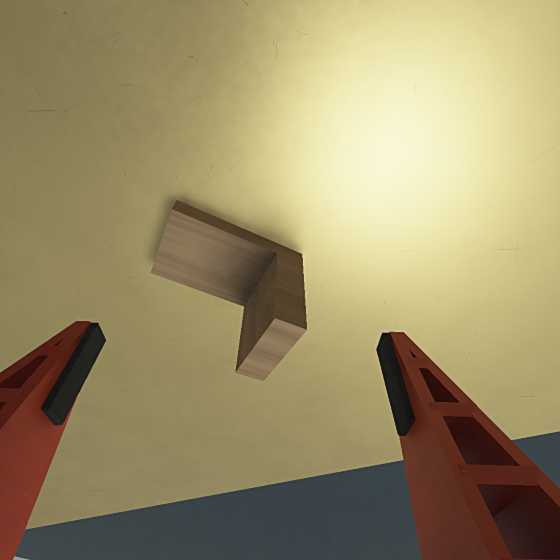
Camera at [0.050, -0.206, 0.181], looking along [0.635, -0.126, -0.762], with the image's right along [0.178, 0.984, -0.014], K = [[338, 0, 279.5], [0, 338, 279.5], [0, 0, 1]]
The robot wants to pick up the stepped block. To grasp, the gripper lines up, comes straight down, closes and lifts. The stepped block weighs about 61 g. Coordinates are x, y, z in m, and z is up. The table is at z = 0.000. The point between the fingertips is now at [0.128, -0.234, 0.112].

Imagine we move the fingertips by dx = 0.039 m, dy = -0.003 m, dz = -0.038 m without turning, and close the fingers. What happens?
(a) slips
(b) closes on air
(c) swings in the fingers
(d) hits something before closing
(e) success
b
